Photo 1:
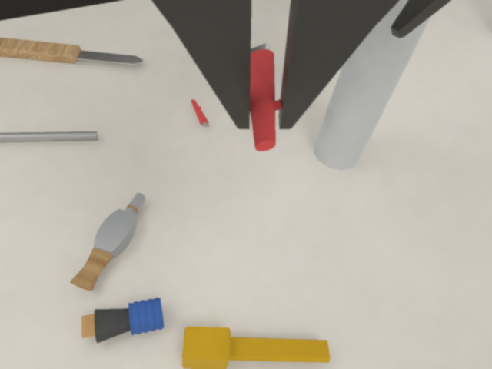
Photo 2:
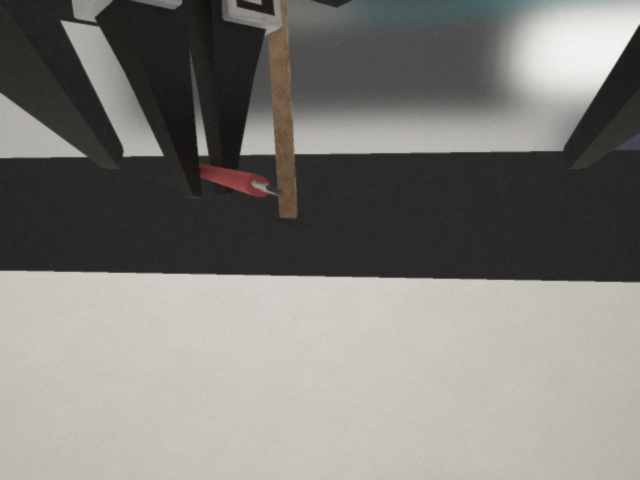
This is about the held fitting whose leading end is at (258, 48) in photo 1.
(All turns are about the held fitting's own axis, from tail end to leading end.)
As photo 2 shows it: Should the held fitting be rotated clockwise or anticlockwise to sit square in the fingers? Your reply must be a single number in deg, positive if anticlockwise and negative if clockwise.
+21
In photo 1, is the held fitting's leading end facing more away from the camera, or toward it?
Away
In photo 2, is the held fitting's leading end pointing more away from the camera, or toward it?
Toward
